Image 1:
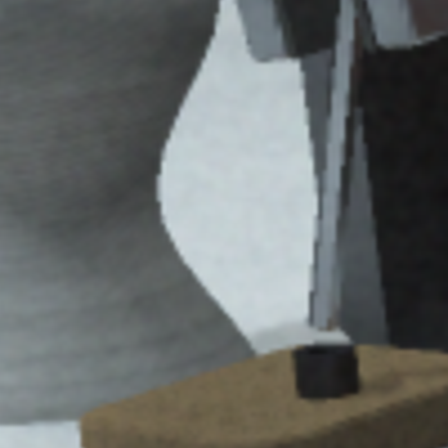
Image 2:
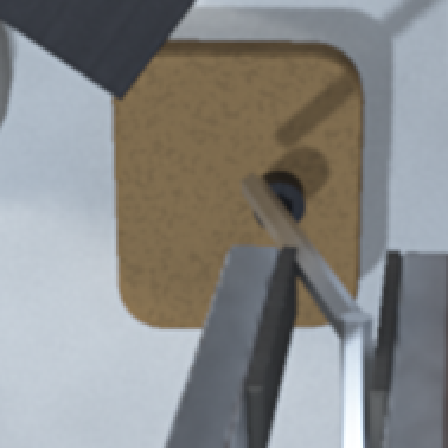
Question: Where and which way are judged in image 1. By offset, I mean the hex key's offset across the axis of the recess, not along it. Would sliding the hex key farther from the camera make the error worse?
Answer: Yes
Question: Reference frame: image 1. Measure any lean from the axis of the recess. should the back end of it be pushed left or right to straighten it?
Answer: left
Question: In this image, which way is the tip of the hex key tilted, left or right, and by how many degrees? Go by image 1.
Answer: Left, 11.7 degrees
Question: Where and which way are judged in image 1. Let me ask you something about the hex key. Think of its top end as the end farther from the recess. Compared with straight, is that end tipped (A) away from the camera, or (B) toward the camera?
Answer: B
